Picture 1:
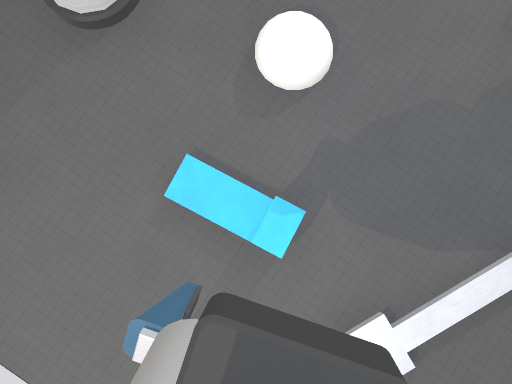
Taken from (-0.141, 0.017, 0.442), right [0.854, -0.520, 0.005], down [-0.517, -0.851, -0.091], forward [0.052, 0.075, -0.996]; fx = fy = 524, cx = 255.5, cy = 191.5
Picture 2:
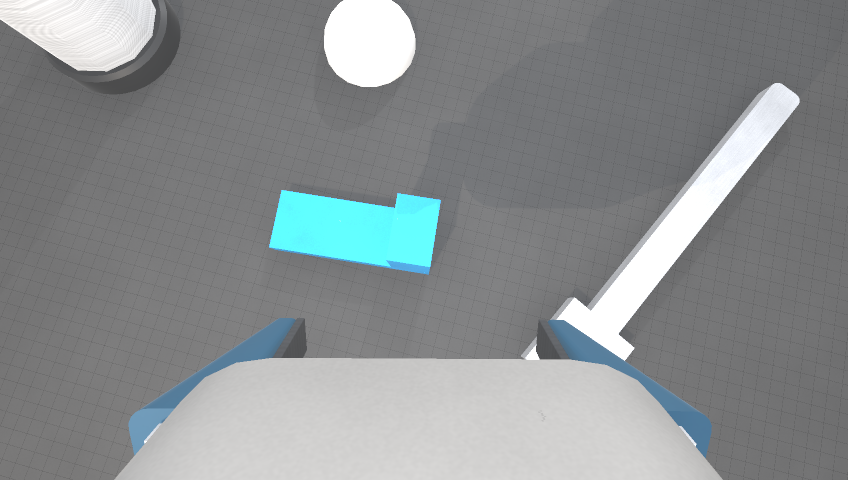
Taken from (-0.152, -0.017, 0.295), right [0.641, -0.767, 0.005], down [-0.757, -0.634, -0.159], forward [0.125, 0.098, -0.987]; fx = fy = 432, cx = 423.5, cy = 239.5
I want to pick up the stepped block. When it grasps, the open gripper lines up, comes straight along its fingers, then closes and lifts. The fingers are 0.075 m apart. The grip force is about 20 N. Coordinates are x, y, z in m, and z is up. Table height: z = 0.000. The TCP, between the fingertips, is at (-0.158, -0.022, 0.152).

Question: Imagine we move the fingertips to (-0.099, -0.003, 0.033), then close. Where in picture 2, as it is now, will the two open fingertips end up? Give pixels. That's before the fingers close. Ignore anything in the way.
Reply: (398, 228) and (520, 229)

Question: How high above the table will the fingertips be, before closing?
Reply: 0.033 m

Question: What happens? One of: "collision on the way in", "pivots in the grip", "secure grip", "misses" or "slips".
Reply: collision on the way in

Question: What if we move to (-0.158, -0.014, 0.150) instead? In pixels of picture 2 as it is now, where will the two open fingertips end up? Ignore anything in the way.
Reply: (290, 318) and (517, 320)

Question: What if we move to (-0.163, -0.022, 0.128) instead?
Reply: (313, 341) and (511, 342)

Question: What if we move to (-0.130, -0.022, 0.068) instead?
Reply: (383, 283) and (526, 284)

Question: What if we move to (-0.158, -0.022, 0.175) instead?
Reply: (283, 338) and (559, 340)
